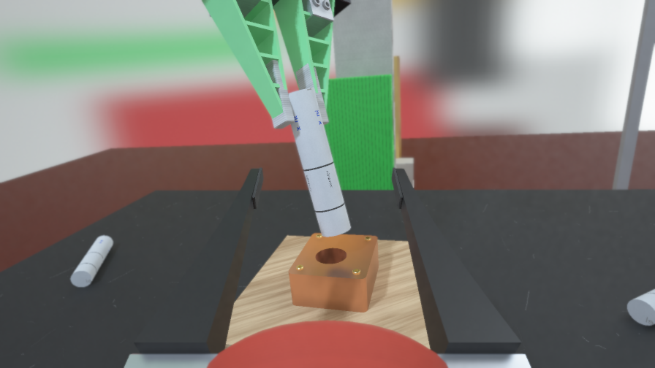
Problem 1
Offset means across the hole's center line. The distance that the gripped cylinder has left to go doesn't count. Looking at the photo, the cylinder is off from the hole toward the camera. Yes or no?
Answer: No

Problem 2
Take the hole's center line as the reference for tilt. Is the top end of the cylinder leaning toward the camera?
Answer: No

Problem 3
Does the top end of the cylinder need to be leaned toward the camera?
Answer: Yes

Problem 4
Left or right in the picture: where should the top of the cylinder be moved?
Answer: Right

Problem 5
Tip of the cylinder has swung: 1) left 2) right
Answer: 2

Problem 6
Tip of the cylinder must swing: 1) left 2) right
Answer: 1

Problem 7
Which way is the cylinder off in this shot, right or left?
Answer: It's off to the right.

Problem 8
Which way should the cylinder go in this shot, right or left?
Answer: It should go left.
